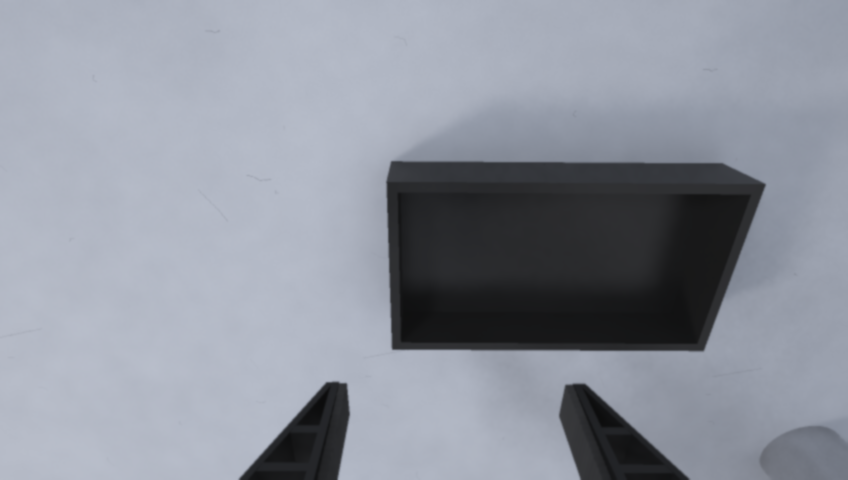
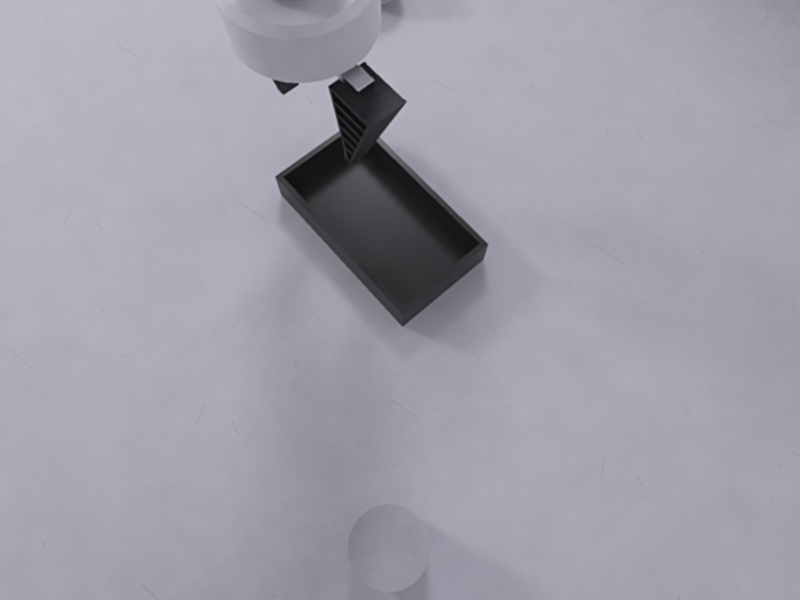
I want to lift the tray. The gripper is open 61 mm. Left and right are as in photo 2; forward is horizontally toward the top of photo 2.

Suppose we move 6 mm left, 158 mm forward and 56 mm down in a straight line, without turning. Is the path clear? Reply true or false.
true
